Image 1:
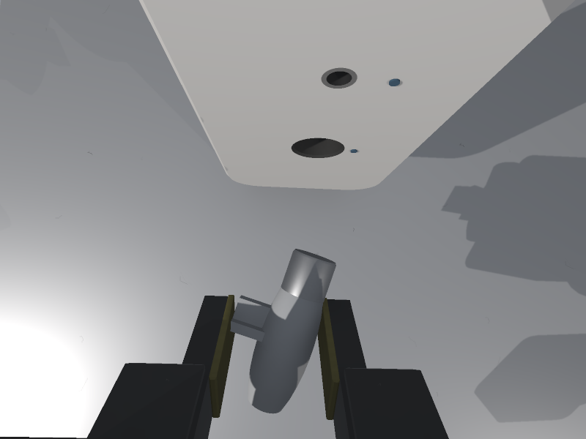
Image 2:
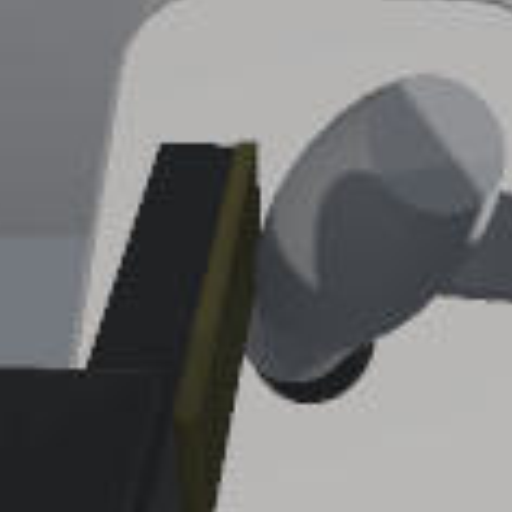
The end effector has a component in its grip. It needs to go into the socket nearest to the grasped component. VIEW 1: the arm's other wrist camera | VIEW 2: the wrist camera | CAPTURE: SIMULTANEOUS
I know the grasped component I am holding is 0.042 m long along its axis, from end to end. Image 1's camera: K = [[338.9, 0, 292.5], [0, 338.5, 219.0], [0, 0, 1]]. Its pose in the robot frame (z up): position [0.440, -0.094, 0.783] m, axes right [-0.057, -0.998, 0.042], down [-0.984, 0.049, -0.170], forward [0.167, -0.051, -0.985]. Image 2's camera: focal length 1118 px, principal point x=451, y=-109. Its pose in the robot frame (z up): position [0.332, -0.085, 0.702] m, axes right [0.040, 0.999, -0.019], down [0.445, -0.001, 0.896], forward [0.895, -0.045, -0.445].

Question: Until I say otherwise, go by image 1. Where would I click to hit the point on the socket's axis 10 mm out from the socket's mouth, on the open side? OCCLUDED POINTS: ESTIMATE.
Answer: x=317, y=182

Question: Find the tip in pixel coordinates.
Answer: x=315, y=255

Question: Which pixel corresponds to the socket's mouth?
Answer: x=317, y=148

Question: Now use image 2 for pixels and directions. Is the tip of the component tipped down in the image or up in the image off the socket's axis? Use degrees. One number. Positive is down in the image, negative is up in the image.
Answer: 10

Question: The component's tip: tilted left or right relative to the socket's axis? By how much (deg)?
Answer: left, 17°

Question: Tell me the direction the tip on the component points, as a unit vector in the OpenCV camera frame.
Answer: [-0.34, 0.57, 0.75]

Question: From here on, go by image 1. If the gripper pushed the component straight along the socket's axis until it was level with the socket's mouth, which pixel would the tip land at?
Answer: x=317, y=147

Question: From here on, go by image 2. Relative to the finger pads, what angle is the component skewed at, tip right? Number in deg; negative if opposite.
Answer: -17

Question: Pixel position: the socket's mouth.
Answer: x=312, y=334

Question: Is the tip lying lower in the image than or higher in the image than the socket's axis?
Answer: lower

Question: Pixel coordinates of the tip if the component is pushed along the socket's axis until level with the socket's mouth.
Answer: x=313, y=342

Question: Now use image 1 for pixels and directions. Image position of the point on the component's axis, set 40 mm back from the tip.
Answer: x=267, y=395

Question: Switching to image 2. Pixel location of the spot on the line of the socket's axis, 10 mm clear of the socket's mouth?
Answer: x=307, y=326

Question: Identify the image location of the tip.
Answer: x=293, y=315

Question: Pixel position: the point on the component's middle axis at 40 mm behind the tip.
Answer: x=428, y=151
